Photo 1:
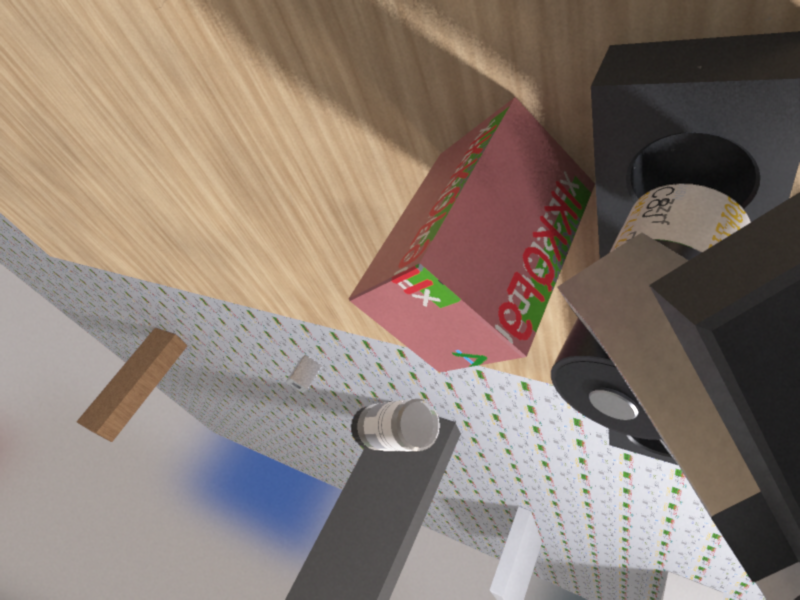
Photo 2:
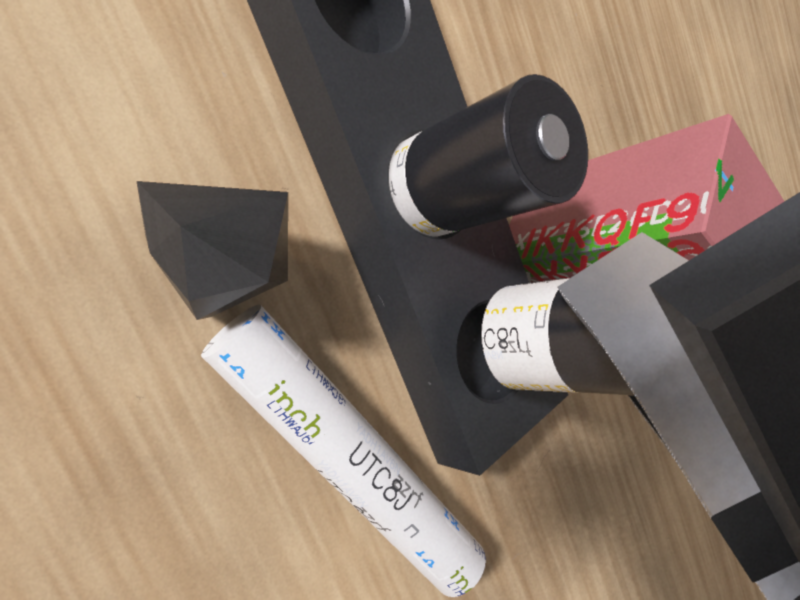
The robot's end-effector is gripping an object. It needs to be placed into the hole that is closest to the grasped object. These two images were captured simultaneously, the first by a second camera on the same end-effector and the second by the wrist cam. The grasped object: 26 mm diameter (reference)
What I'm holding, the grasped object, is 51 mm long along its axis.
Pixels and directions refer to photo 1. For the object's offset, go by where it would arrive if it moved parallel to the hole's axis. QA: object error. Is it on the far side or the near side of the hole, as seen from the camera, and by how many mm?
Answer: Far side, 5 mm
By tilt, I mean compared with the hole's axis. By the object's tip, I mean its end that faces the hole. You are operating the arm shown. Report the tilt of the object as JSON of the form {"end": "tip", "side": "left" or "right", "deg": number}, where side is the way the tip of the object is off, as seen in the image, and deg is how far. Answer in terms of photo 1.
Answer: {"end": "tip", "side": "right", "deg": 6}
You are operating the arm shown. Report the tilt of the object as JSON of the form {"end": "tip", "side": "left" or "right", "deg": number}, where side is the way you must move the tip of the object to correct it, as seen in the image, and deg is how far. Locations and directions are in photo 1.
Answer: {"end": "tip", "side": "left", "deg": 6}
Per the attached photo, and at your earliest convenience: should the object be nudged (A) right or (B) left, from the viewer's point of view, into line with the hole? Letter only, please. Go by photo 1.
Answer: B
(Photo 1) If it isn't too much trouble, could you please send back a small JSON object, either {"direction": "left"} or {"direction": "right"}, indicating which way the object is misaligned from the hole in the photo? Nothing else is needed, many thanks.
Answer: {"direction": "right"}
